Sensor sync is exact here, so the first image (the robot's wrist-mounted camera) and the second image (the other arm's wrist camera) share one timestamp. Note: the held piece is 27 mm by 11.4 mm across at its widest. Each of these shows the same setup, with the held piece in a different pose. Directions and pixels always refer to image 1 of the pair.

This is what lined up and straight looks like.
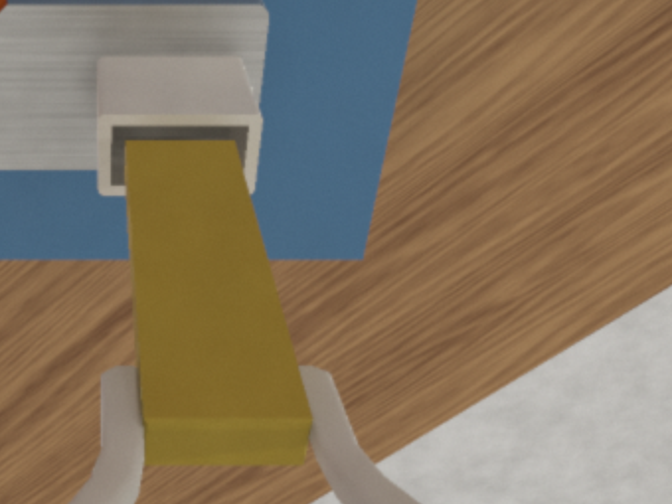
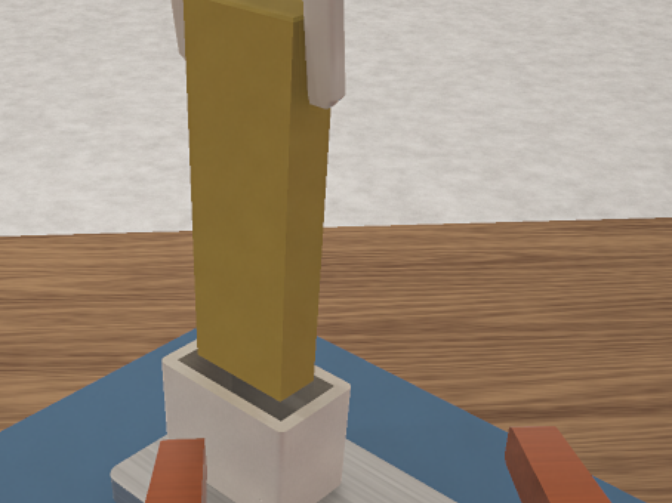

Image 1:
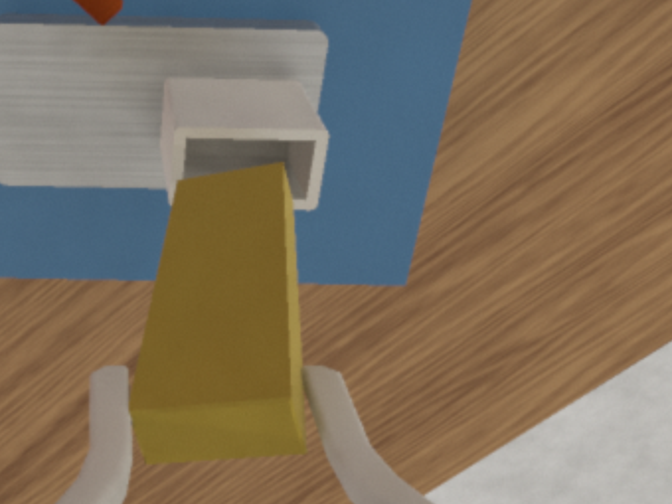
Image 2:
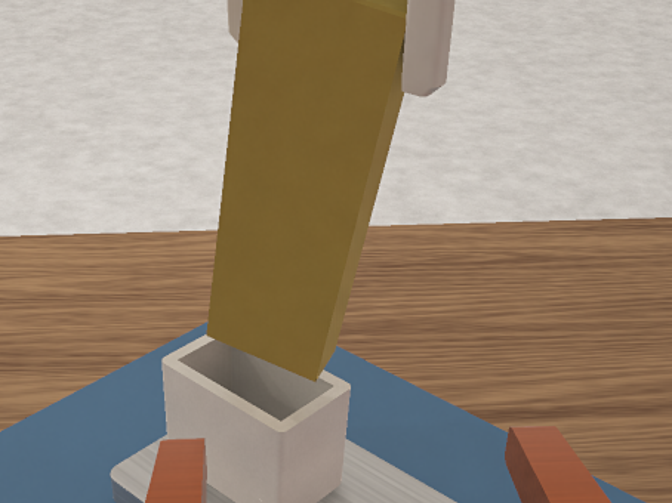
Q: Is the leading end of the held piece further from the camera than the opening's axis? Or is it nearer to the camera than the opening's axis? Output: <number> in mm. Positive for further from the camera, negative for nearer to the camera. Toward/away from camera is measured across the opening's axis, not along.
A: -2.0
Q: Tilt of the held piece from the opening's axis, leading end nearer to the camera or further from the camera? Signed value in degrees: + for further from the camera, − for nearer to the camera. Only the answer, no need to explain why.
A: 7
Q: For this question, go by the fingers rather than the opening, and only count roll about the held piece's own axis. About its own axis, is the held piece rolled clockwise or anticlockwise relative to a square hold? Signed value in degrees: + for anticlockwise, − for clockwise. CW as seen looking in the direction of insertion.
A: 17
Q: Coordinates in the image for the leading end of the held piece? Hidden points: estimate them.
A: (234, 189)

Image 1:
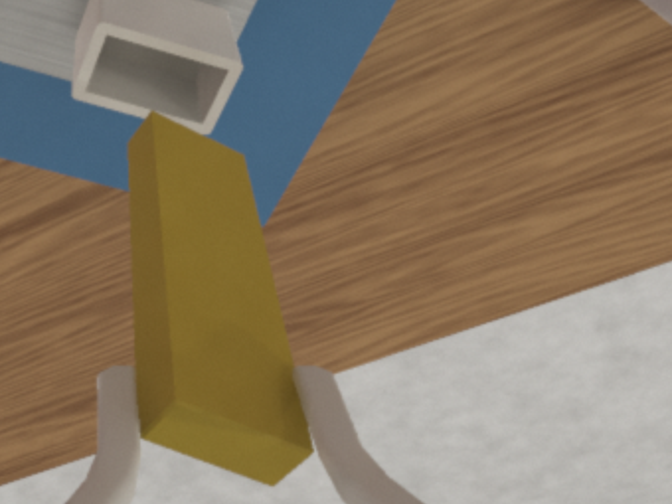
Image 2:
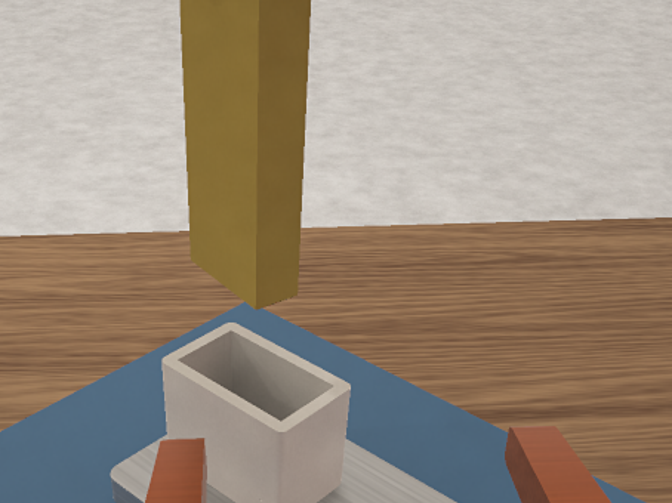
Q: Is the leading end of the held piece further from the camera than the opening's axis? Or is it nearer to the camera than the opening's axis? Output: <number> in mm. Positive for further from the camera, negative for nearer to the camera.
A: 7.8
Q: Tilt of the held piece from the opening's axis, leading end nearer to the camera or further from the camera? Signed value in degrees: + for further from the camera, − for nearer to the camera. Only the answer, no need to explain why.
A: 0
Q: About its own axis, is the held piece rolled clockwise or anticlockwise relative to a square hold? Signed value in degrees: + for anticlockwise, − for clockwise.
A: -29
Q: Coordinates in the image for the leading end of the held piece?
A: (185, 147)
